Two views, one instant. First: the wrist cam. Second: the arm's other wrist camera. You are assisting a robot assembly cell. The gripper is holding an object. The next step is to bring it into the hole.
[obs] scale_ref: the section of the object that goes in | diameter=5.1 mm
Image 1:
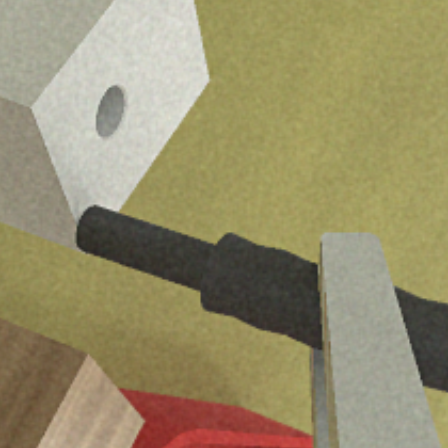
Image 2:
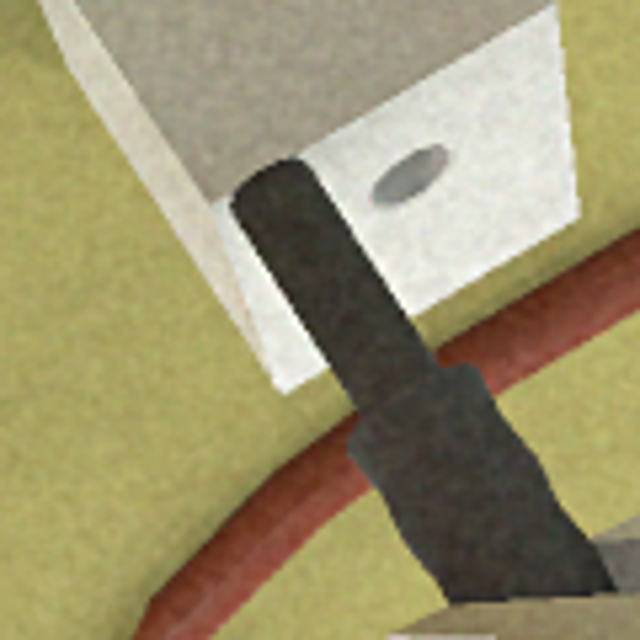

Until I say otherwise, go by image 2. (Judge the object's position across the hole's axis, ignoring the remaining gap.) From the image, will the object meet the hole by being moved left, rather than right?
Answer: No
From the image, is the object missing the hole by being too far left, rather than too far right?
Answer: Yes
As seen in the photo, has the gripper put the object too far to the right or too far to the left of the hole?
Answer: It has put it too far to the left.
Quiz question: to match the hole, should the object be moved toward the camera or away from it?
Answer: Away from it
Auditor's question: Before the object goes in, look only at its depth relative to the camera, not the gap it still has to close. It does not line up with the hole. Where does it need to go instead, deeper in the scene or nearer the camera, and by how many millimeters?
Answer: Deeper in the scene, 10 mm
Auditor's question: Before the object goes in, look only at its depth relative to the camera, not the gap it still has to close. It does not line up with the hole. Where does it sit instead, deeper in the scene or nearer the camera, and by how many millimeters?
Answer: Nearer the camera, 10 mm
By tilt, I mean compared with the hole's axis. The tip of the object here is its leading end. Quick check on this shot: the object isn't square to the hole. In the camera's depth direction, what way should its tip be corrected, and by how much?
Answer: Away from the camera, 2°
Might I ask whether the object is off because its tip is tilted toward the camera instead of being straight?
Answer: Yes
